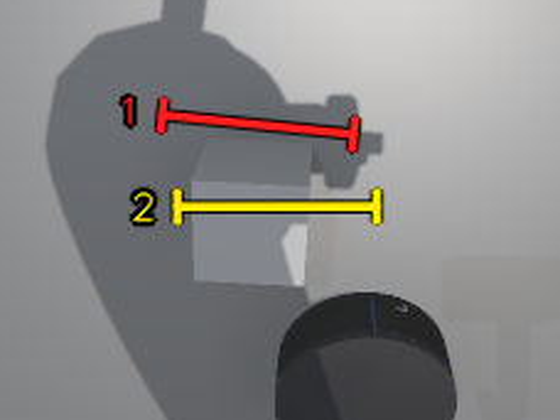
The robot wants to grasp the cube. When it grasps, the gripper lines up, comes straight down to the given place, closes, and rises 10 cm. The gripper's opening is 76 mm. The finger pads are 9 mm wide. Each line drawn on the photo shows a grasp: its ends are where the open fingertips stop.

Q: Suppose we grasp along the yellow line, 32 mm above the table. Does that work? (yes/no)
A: yes
